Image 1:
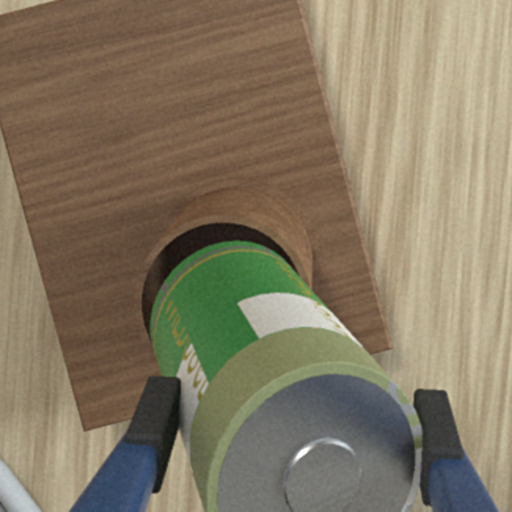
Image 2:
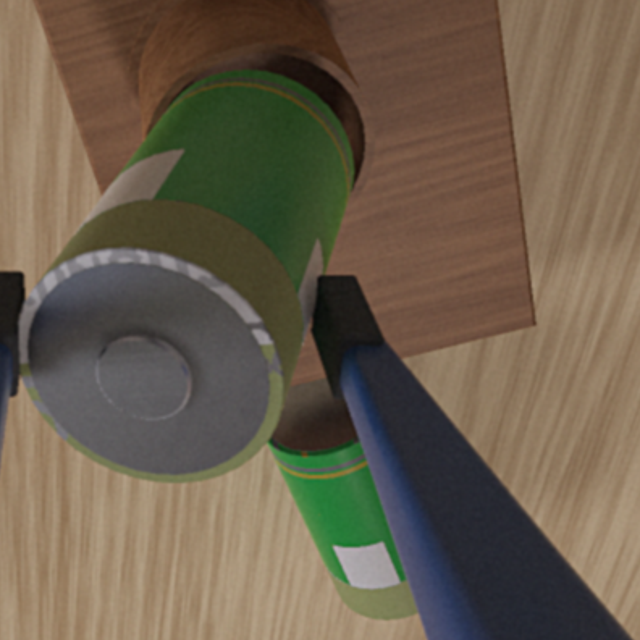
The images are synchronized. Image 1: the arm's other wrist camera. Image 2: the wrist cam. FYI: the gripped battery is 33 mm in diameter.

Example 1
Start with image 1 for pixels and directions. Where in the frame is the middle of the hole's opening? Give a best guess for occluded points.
(222, 303)
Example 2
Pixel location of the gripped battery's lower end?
(229, 317)
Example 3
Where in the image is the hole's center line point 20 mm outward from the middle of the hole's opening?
(211, 337)
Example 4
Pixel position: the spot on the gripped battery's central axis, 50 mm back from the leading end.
(298, 437)
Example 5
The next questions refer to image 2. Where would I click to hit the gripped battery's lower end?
(252, 166)
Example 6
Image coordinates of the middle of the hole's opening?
(259, 154)
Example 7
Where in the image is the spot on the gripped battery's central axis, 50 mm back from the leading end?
(170, 325)
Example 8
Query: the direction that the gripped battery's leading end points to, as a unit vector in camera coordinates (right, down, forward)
[0.27, -0.49, 0.83]
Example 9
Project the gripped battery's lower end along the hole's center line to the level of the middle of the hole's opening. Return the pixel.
(247, 149)
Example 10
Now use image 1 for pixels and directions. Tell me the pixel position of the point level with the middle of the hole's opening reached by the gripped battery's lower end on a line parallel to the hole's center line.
(232, 307)
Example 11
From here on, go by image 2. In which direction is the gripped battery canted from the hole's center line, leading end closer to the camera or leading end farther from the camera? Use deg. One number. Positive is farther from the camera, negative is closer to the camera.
7
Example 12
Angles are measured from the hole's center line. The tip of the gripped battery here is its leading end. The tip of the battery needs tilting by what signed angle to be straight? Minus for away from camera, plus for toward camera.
+7°
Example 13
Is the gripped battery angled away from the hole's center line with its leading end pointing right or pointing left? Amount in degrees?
right, 17 degrees
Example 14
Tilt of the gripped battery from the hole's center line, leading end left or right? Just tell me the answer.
right
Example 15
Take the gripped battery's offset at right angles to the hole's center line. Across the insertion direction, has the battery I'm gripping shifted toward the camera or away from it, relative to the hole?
It has shifted toward the camera.
